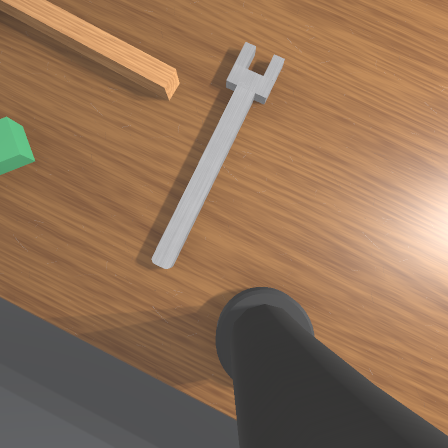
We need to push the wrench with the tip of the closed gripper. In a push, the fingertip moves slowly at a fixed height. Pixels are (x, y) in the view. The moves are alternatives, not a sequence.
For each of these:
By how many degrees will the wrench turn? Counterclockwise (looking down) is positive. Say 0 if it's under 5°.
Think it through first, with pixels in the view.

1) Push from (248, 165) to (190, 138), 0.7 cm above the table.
Center of mass: (219, 146)
Looking along the push, its line passes 0.5 cm left of the center of mass.
Pushing on the left turns it clockwise.
Answer: -16

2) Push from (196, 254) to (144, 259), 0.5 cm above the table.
Center of mass: (219, 146)
Looking along the push, its line passes 10.6 cm left of the center of mass.
Pushing on the left turns it clockwise.
Answer: -11
